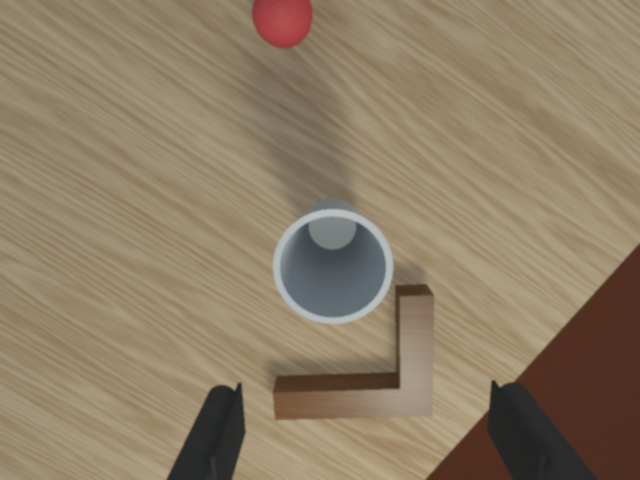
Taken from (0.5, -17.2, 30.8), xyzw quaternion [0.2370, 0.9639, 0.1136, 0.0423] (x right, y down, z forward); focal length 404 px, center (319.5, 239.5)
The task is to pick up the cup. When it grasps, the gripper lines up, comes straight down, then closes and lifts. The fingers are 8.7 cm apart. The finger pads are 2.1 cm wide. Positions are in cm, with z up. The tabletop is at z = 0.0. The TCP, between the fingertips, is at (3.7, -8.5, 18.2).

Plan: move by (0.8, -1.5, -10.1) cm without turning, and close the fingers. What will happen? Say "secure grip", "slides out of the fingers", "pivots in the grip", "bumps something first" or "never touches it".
secure grip
